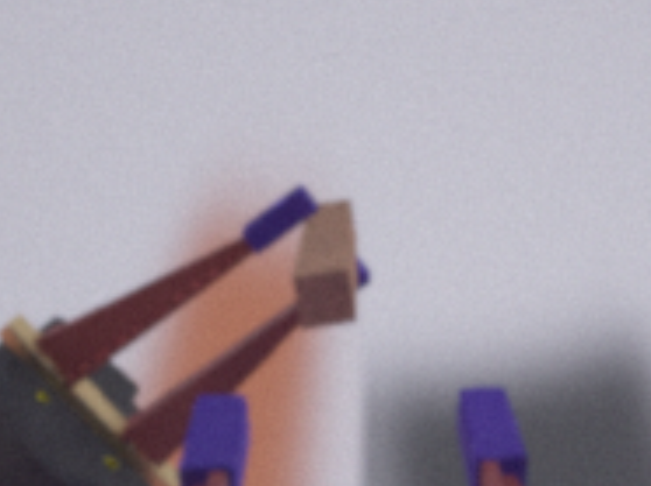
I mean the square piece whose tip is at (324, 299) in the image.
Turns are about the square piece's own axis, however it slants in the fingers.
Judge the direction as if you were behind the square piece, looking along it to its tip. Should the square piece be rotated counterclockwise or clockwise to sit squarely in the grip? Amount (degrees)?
clockwise, 28°
